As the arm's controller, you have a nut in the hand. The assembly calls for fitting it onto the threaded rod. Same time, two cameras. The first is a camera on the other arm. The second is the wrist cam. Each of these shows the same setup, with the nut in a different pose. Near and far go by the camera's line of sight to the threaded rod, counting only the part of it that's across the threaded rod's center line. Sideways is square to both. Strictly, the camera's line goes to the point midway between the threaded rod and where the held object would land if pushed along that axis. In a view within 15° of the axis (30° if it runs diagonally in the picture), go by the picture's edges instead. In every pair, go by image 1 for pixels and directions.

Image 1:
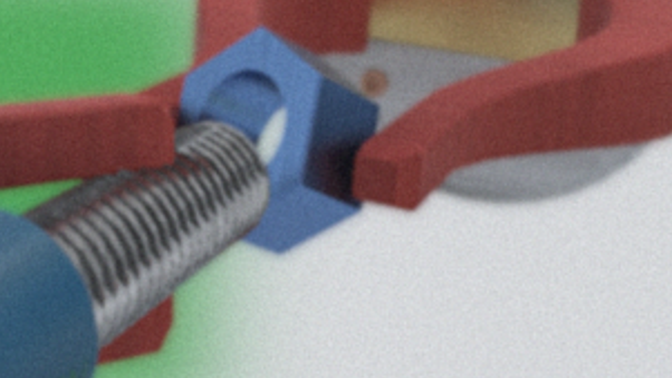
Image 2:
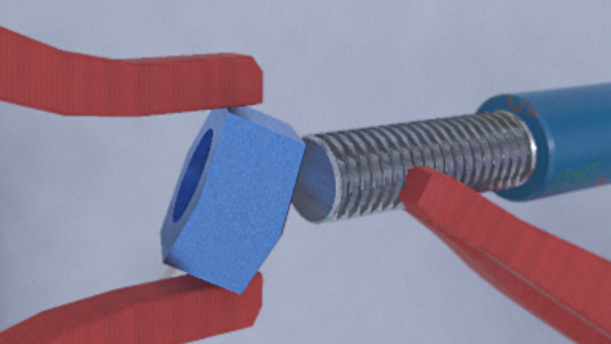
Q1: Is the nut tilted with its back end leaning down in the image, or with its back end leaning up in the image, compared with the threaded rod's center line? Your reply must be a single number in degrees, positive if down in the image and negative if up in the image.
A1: 35

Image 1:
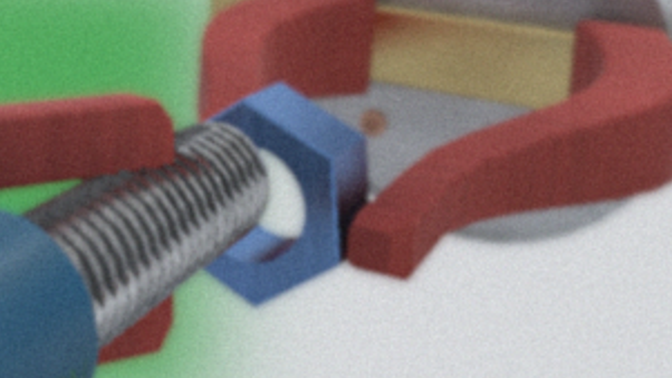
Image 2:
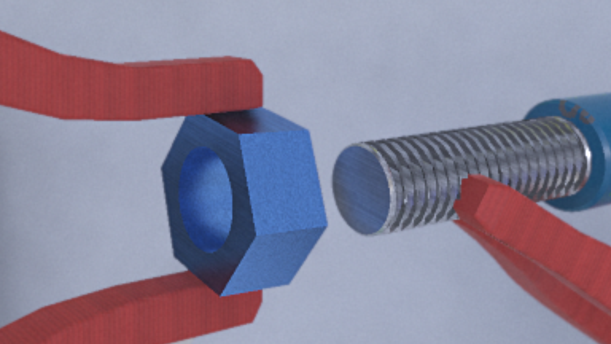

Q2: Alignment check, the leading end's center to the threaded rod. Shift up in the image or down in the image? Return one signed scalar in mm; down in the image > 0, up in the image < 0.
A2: -5.2

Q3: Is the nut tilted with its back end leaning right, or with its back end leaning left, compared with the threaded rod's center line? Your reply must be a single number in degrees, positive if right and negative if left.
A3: 2

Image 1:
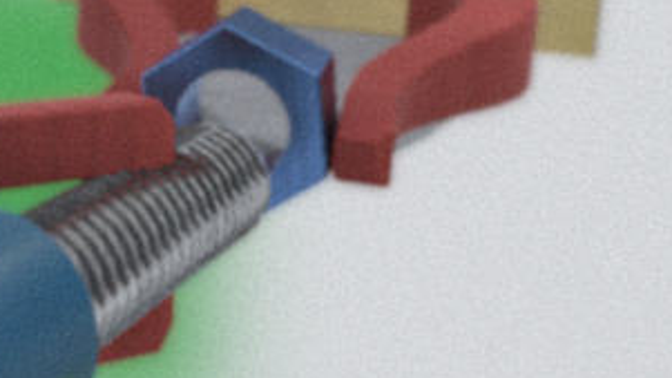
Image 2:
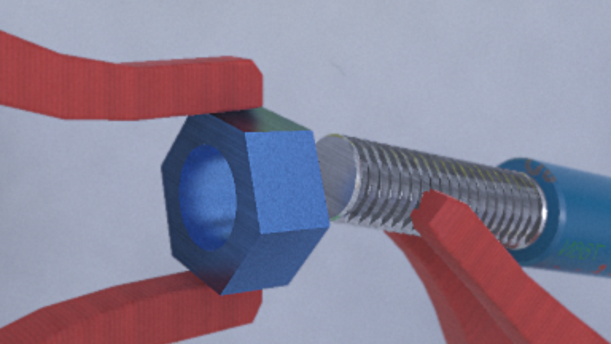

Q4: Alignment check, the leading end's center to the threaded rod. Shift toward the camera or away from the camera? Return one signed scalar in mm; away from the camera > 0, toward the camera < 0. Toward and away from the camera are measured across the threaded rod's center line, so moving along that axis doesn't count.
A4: -0.6

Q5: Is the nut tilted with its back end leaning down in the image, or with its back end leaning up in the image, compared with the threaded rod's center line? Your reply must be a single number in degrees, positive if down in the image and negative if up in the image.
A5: -8

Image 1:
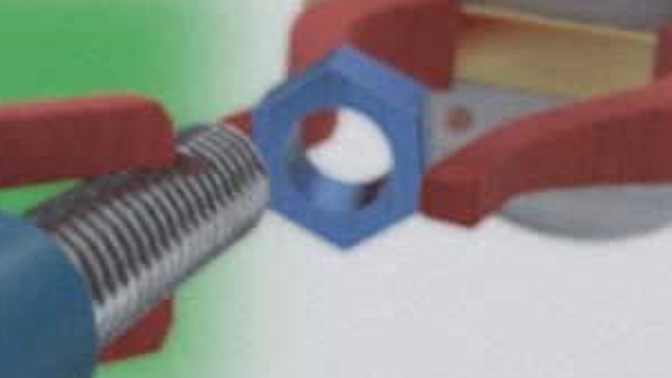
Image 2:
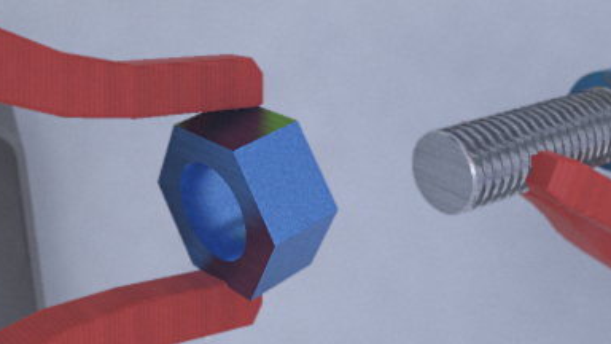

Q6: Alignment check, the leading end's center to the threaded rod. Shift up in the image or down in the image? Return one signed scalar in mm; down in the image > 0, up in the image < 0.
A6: -4.0

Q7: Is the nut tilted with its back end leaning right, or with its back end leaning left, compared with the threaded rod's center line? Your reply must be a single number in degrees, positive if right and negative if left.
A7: -9

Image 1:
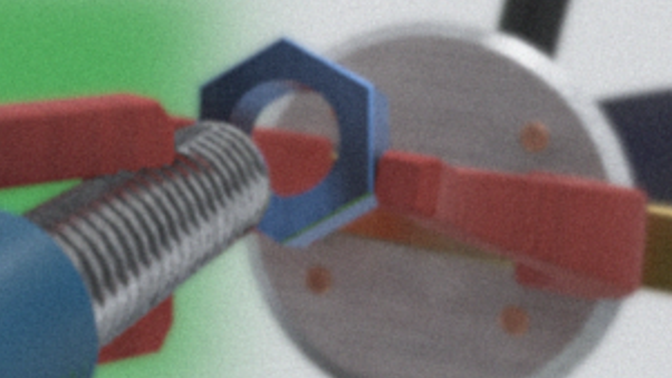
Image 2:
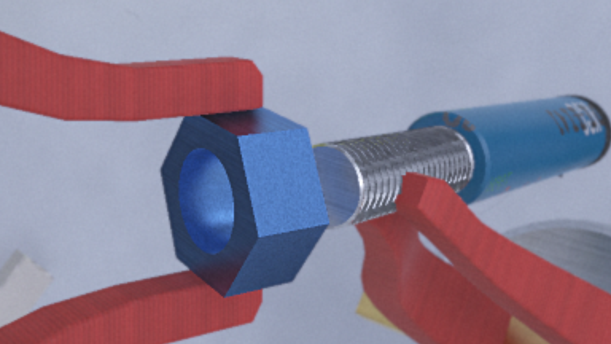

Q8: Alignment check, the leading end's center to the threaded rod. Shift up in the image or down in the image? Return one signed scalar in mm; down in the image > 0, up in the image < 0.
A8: 1.0

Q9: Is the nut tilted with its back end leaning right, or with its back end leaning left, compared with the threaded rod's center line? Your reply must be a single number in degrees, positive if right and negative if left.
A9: -5
